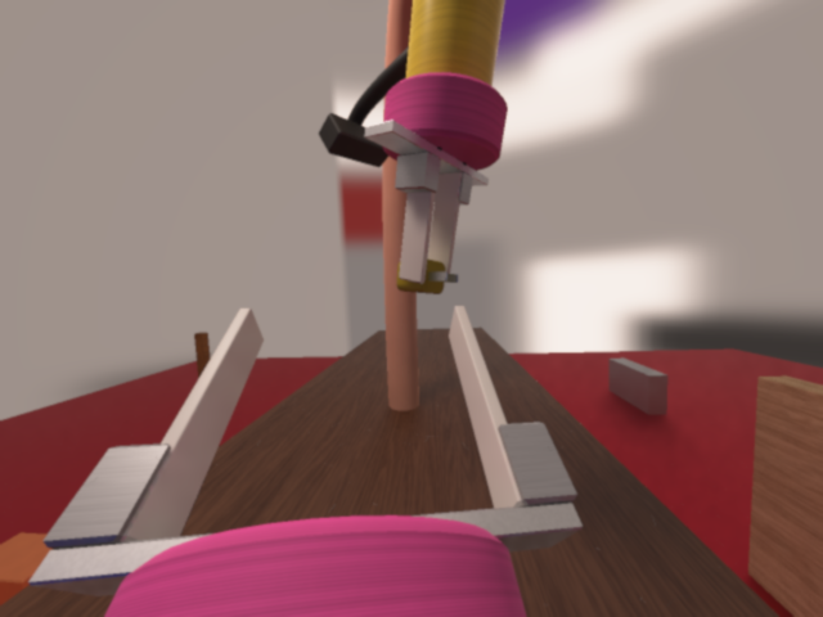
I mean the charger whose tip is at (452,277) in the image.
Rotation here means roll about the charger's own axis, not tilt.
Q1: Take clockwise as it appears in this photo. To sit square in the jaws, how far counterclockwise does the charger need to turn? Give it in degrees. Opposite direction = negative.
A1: +7
